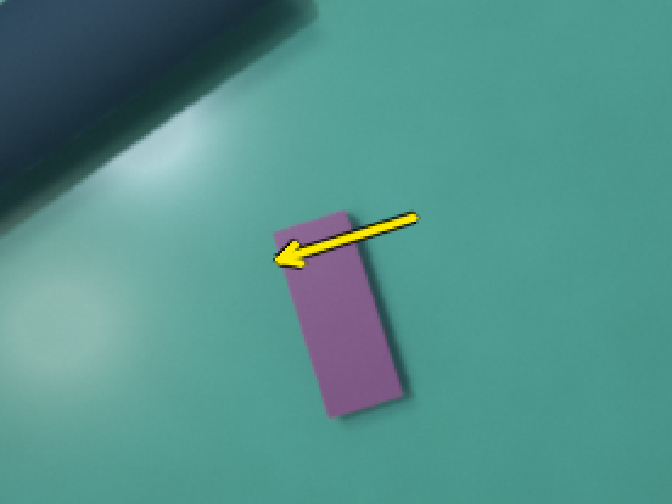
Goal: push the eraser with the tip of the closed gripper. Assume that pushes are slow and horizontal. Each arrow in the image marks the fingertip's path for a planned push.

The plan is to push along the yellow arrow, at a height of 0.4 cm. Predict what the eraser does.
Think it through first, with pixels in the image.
The push goes from (413, 217) to (279, 259).
In the image, it goes mostly left.
The center of mass is at (337, 312).
The push's line passes above the center of mass.
Pushing left, above the center of mass, turns it counterclockwise.
Answer: It slides, and turns counterclockwise by about 50° (seen from above).
